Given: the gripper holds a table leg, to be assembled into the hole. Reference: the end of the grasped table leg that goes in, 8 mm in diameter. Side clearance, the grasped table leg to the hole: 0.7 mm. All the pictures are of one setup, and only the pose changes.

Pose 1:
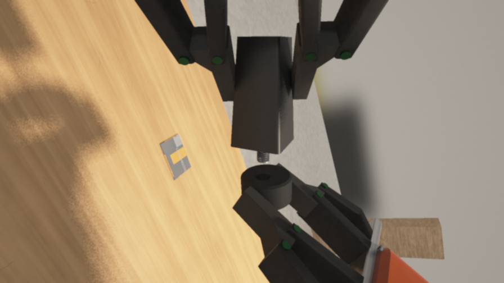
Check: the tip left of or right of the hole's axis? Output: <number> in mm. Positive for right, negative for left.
0.1
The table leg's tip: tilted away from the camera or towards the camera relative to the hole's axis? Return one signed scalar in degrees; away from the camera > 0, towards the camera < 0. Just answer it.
-1
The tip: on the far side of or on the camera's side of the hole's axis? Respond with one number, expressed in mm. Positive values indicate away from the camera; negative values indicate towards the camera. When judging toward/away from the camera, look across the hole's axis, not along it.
3.0
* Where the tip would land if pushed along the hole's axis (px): [263, 173]
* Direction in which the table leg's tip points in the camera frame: [0.00, 0.94, 0.34]

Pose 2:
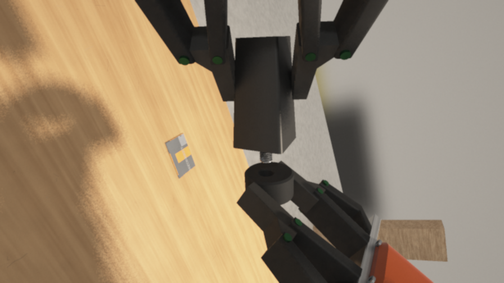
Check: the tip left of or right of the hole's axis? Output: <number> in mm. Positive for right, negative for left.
0.0
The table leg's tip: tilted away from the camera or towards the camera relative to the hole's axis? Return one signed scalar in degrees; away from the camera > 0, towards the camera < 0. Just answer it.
0
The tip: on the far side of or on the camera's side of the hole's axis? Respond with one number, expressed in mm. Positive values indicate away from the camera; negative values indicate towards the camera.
-3.8
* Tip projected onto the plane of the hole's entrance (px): [266, 175]
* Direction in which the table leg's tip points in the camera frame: [0.04, 0.94, 0.35]

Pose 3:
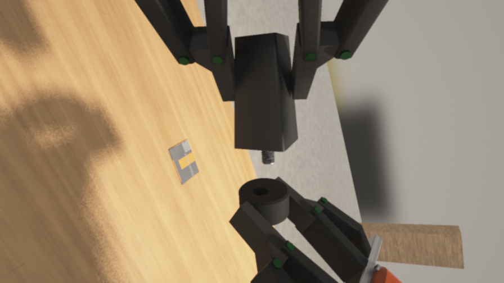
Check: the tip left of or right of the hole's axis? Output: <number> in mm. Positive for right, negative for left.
5.0
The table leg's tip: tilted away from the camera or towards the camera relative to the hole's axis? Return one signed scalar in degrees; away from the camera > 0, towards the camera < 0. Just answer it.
-6
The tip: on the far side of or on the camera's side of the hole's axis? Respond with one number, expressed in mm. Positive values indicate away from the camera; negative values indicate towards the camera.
0.6
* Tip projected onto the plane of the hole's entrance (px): [268, 190]
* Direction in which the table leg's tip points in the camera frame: [0.06, 0.96, 0.26]

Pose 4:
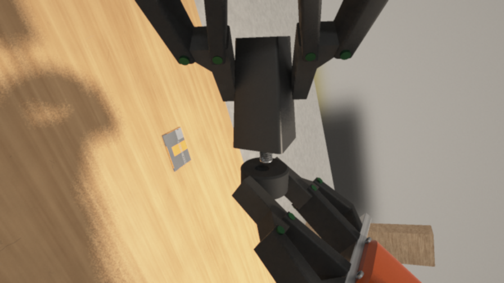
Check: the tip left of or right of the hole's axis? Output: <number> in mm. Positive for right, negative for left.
2.4
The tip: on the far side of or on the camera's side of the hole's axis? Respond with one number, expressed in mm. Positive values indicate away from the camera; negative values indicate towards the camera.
-7.7
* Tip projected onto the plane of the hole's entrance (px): [265, 173]
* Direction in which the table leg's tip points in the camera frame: [0.04, 0.93, 0.35]

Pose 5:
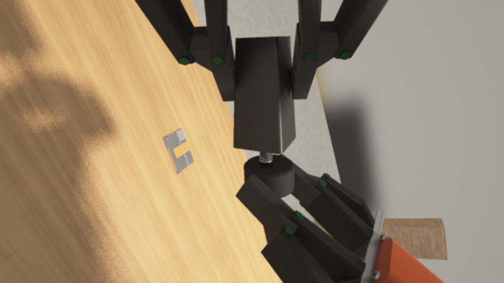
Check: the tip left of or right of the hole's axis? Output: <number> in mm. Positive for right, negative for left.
0.0
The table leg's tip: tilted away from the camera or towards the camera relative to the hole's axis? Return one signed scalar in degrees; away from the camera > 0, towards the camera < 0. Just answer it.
0
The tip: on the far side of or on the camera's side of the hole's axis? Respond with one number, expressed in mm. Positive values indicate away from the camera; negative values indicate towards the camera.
0.0
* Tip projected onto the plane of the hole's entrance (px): [266, 165]
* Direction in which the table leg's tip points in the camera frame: [0.04, 0.93, 0.35]

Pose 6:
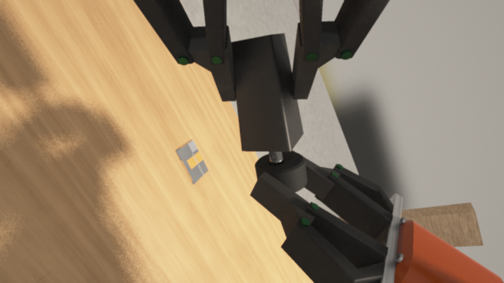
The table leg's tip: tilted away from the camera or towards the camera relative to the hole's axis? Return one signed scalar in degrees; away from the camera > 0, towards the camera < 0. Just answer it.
0
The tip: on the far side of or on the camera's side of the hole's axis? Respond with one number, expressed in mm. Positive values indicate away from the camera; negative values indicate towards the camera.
-3.9
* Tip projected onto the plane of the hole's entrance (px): [277, 164]
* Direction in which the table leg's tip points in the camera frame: [0.16, 0.93, 0.33]

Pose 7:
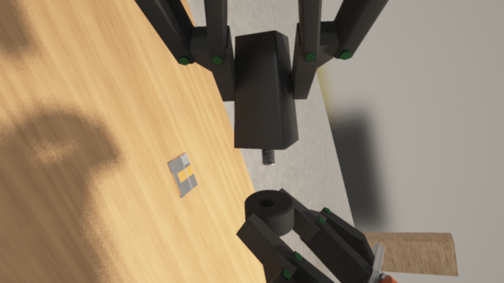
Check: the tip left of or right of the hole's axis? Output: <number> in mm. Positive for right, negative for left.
2.1
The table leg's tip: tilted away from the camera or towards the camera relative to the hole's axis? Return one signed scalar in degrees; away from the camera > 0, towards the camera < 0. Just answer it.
-8
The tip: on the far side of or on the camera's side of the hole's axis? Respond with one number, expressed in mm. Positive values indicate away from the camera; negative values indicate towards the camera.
-3.8
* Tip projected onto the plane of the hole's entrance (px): [269, 205]
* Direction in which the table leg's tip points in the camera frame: [0.06, 0.98, 0.18]

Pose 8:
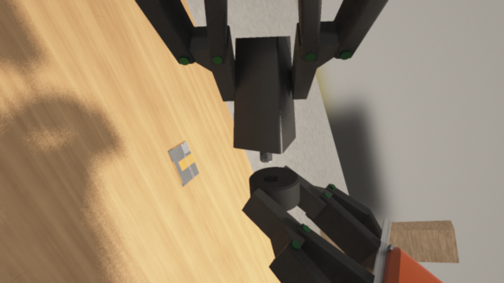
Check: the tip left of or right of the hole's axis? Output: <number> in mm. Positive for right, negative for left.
-2.5
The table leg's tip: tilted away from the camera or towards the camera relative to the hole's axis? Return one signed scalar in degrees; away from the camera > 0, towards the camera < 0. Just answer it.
1
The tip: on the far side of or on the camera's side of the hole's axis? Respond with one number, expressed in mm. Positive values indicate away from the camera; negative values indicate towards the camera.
1.2
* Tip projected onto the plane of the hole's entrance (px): [267, 177]
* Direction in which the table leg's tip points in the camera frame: [0.04, 0.93, 0.35]
